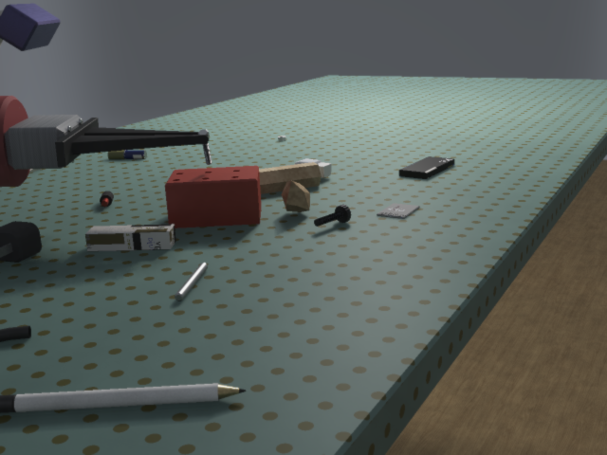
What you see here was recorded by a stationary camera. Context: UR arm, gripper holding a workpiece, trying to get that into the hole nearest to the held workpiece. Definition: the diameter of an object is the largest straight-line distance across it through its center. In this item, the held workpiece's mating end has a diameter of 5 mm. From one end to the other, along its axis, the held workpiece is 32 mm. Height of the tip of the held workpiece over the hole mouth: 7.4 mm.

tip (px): (209, 163)
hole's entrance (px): (208, 172)
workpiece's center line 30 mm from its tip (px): (203, 133)
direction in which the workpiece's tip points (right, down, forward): [0.06, 0.72, 0.69]
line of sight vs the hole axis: 77°
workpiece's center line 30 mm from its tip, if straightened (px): (205, 127)
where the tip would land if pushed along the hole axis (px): (209, 171)

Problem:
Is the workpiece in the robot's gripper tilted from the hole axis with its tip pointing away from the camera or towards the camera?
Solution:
away

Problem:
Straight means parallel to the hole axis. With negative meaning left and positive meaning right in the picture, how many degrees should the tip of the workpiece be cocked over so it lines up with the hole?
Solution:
-5°

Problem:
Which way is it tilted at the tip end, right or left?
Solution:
right

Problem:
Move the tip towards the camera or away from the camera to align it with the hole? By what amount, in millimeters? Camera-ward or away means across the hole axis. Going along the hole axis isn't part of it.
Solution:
Can't tell exactly from this view: somewhere between 10.0 mm towards and 6.0 mm away. A closer look or another angle would help.
